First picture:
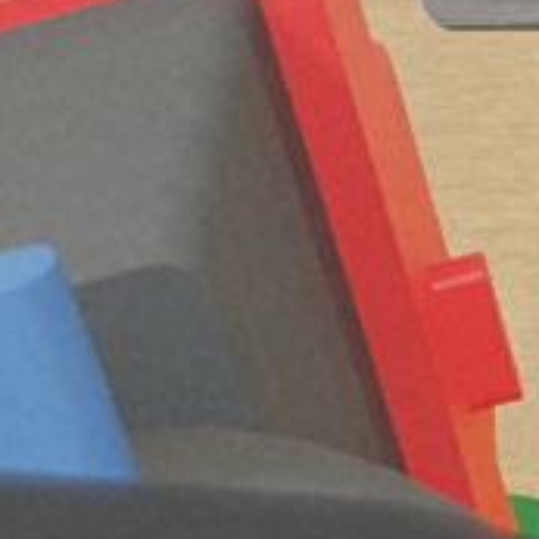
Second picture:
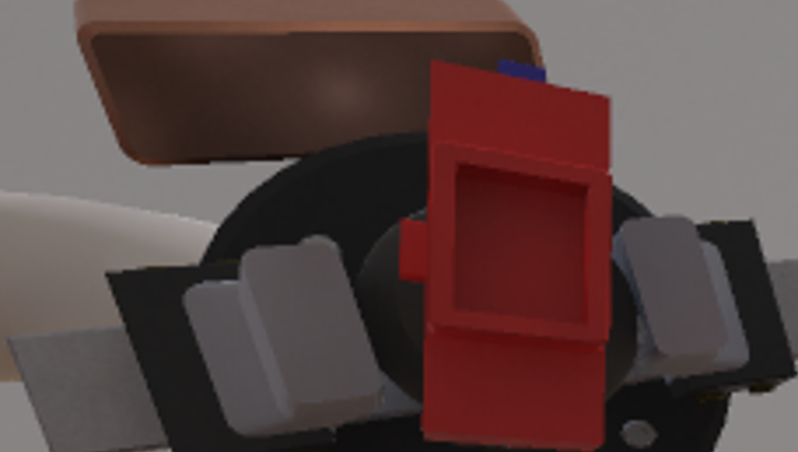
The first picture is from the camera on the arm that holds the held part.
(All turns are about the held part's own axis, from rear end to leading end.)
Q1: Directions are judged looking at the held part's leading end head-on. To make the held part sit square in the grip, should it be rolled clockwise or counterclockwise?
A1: counterclockwise
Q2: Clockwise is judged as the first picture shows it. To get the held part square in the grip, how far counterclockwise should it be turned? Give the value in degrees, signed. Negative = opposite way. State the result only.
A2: -16
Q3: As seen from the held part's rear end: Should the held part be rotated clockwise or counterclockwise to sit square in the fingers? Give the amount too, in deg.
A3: clockwise, 16°
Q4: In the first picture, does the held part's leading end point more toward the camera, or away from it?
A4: away
